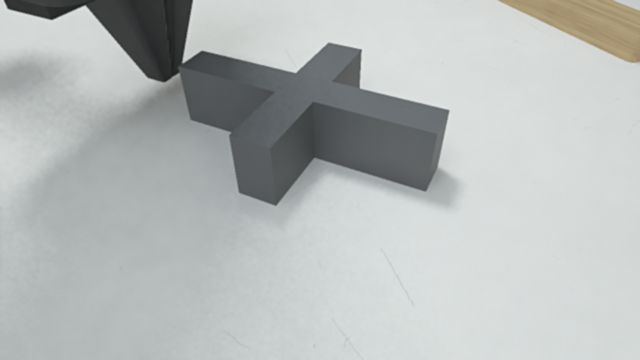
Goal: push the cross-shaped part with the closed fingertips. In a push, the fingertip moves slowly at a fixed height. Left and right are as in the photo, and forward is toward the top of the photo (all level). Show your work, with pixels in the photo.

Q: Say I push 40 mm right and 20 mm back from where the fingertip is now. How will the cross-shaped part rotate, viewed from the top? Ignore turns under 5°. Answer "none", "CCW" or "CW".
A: Center of mass: (305, 115)
Path: (164, 75) to (235, 94)
Looking along the push, its line passes 1 mm left of the center of mass.
That leaves almost no lever to turn it.
Answer: none
